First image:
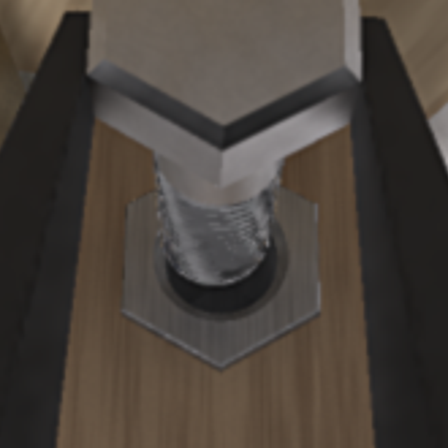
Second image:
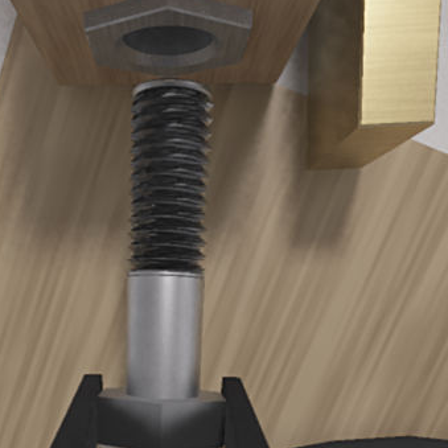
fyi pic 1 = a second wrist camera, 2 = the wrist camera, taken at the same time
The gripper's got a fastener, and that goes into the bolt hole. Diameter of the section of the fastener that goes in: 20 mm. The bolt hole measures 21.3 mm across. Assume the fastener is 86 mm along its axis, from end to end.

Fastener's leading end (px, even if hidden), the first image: (214, 233)
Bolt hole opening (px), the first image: (220, 255)
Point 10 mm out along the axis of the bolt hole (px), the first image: (219, 235)
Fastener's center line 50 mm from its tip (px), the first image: (220, 123)
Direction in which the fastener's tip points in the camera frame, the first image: [-0.02, 0.41, 0.91]
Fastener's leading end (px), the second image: (172, 93)
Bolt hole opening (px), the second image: (168, 48)
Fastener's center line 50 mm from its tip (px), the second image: (165, 306)
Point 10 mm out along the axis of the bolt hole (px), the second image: (168, 95)
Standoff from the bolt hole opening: 9.4 mm
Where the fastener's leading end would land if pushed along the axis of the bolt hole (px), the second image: (172, 49)
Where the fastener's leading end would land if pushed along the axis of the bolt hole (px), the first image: (215, 252)
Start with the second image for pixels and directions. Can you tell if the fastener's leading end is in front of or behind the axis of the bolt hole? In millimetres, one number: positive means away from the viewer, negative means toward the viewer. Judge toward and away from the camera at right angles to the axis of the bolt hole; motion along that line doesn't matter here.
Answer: 0.6
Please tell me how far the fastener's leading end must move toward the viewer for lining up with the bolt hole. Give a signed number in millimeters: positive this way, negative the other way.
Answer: 0.6
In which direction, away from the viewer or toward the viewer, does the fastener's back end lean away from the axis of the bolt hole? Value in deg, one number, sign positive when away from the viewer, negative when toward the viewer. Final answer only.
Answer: -4
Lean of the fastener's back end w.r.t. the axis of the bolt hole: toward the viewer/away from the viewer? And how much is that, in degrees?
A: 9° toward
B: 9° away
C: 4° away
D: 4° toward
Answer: D
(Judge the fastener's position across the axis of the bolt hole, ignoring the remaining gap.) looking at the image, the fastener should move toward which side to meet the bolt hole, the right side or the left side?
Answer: the left side
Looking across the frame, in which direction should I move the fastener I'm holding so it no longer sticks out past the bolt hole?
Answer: To the left.
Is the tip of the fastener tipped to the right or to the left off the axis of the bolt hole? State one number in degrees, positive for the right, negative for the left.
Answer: 2
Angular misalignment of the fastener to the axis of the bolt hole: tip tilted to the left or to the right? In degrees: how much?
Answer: Right, 2°
